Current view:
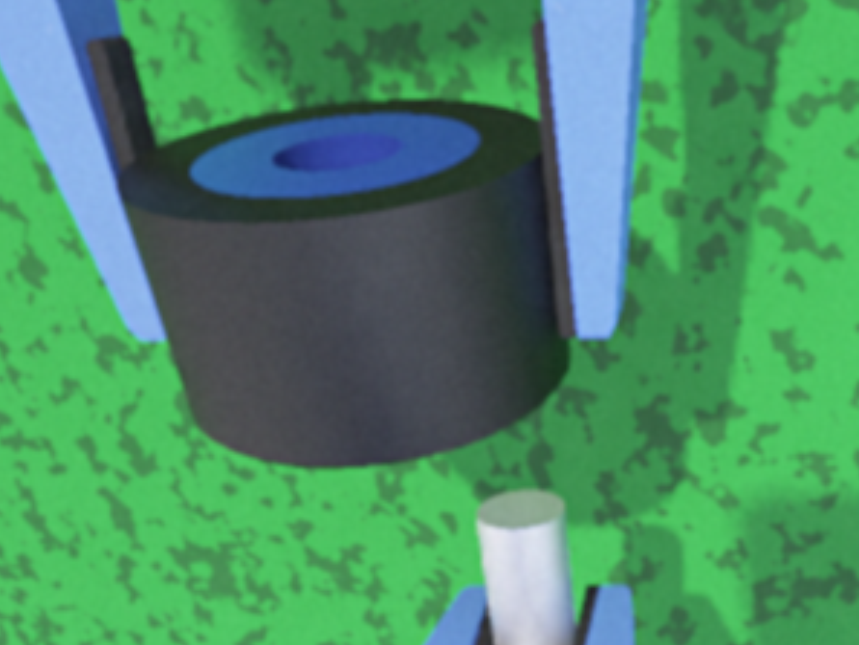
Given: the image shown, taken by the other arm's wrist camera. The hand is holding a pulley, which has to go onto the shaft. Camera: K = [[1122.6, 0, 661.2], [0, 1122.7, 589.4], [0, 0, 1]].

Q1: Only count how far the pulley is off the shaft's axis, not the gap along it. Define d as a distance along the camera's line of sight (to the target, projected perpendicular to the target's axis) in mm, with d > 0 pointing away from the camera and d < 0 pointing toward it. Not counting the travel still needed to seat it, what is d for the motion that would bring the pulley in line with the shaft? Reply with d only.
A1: -5.5
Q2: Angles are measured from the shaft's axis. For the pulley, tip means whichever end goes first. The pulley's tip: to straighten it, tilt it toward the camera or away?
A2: Toward, by 6°.
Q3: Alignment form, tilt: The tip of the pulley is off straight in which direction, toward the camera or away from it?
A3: The tip is off straight by 6° away from the camera.
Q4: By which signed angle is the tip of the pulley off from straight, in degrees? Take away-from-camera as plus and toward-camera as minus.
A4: +6°
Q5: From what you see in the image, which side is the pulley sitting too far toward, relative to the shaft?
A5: The left
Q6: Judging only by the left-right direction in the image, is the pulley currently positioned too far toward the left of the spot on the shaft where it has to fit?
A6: Yes
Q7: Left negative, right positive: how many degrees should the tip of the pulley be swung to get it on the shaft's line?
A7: -2°
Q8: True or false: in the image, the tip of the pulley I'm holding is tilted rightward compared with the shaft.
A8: True
